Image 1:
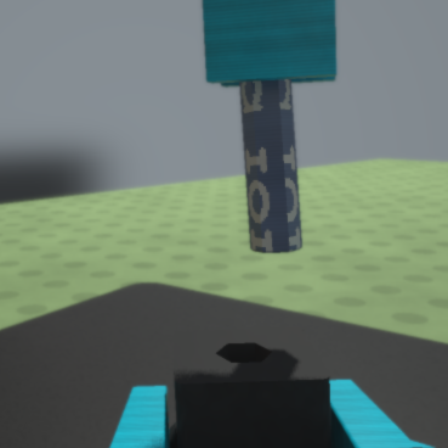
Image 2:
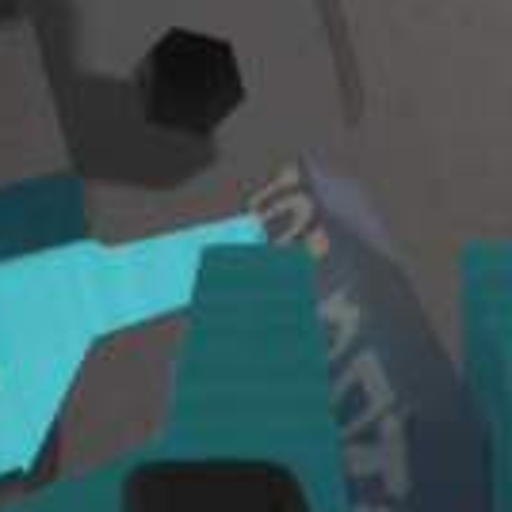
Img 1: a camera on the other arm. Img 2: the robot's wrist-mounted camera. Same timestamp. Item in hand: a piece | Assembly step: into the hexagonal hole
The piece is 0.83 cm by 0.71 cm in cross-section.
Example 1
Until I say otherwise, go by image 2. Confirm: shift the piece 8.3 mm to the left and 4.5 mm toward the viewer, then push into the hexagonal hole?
No. Swing the piece's tail end 6 deg to the left and 2 deg away from the viewer, pivoting on its tip. Twist it 9 deg anticlockwise, as seen from its tail end. Then make that move, and guide it straight in.
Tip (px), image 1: [276, 250]
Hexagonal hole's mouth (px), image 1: [243, 352]
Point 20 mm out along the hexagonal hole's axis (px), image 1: [238, 223]
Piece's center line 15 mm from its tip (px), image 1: [270, 157]
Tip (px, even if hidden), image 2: [307, 216]
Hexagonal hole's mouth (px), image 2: [189, 82]
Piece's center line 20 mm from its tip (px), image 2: [357, 336]
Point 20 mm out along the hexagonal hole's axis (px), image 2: [180, 178]
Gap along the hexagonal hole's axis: 13.9 mm
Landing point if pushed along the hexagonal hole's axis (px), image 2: [302, 145]
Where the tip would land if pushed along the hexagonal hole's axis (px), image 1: [279, 334]
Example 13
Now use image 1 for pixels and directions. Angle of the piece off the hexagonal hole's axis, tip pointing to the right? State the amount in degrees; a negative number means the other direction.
+1
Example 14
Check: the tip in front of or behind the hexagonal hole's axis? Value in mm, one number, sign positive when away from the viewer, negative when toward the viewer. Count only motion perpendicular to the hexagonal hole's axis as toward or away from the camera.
+7.6
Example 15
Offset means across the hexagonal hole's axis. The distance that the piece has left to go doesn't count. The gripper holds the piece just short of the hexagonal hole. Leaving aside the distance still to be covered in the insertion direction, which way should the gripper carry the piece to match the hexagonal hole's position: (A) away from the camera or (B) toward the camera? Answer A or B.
B
